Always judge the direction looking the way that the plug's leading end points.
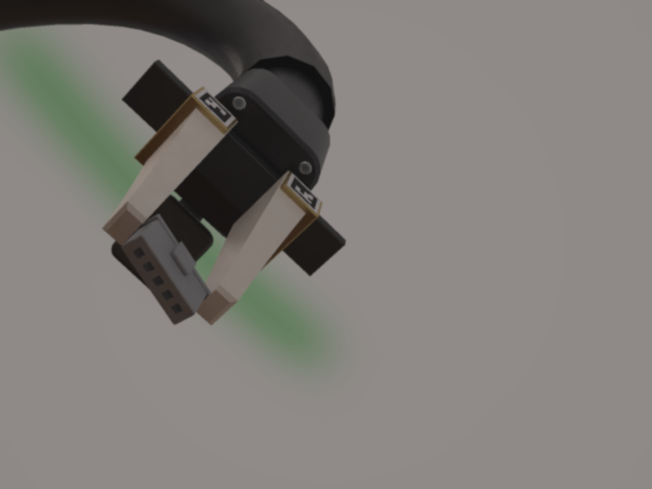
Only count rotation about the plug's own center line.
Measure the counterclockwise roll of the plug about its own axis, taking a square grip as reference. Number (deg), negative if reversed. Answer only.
15.0
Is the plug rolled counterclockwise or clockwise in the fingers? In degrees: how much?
15.0 deg counterclockwise
